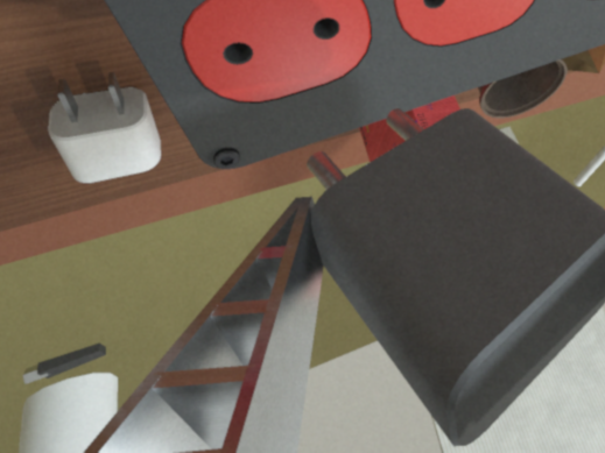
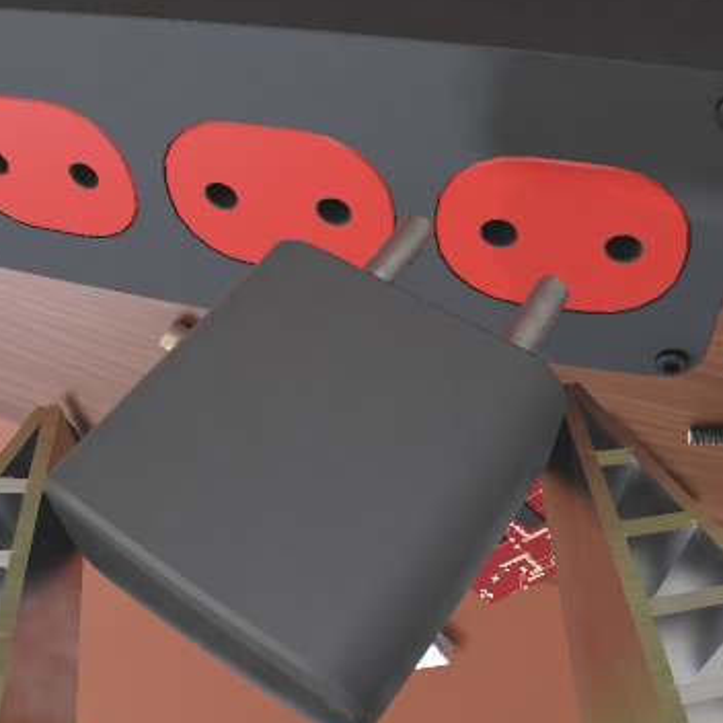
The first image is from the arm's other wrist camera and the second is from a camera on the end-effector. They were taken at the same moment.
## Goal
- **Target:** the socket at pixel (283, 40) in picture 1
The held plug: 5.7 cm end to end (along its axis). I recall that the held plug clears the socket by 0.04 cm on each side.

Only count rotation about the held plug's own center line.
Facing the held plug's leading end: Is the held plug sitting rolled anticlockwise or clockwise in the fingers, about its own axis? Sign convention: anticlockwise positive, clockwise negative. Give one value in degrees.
-1.6

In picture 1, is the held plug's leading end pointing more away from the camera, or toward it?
away
